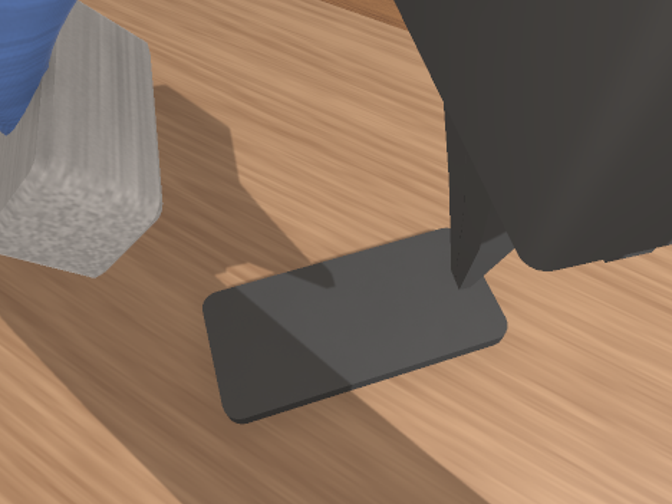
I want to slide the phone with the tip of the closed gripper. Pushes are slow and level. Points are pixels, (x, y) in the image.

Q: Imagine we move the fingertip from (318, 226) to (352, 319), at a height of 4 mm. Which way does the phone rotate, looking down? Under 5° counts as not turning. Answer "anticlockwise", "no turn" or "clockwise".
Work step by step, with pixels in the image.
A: In the image, it goes mostly down.
The center of mass is at (352, 318).
The push's line passes through the center of mass.
Pushing down, through the center of mass, slides it with almost no turn.
Answer: no turn
